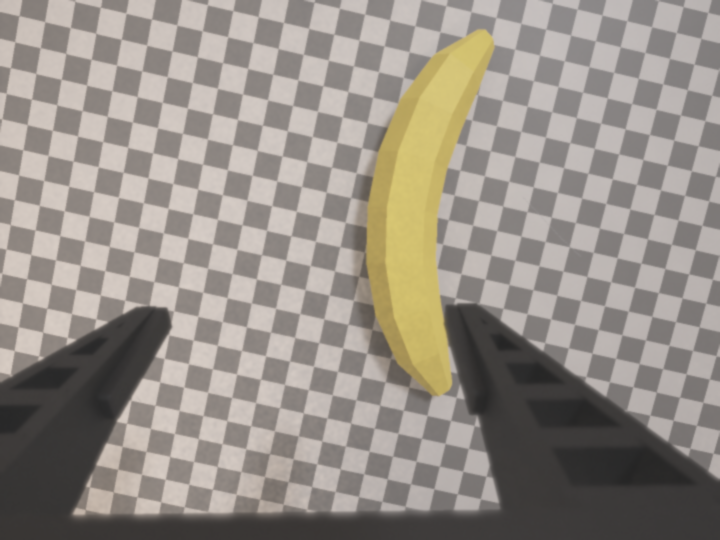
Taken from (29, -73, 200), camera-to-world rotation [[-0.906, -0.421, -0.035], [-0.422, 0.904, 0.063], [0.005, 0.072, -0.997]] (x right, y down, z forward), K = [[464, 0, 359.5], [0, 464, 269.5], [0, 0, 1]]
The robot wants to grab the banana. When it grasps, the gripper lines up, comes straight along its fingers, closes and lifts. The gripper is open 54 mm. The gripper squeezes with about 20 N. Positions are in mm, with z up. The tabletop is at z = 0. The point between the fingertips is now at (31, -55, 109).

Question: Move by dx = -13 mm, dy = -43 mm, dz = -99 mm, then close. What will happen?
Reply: It's held firmly, and lifts cleanly.

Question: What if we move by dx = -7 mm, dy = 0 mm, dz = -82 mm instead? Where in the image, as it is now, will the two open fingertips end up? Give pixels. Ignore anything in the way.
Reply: (276, 287) and (420, 285)
